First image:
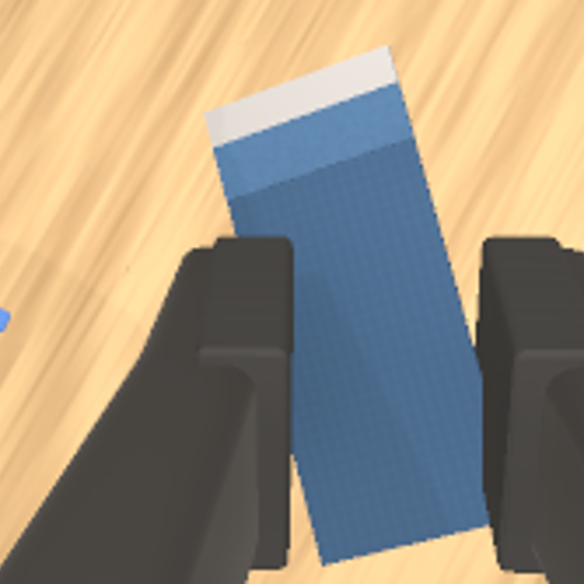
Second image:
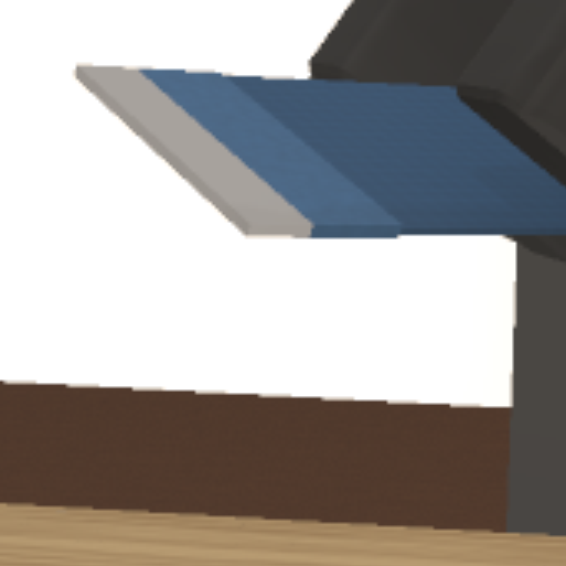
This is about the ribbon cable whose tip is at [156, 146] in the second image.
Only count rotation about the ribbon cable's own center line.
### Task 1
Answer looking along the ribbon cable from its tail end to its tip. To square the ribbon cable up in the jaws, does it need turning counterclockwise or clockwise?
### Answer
clockwise
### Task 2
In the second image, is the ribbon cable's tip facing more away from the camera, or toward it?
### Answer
toward
